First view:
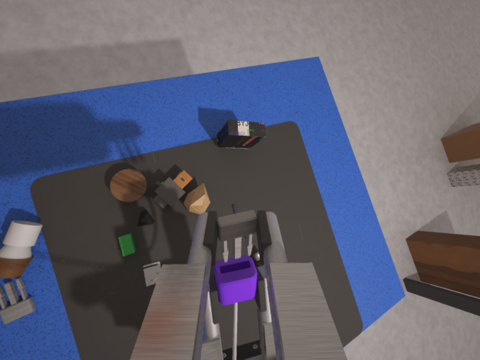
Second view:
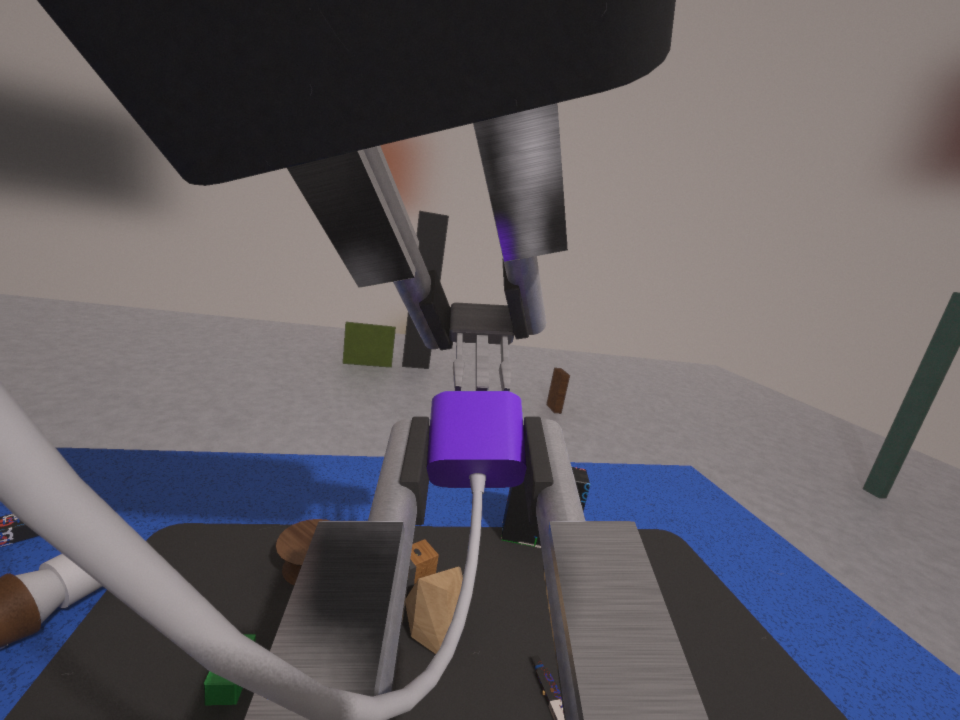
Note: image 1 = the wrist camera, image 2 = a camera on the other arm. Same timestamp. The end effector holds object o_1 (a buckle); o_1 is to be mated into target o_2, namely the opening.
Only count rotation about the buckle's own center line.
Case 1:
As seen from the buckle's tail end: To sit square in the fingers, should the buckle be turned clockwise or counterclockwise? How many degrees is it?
clockwise, 18°
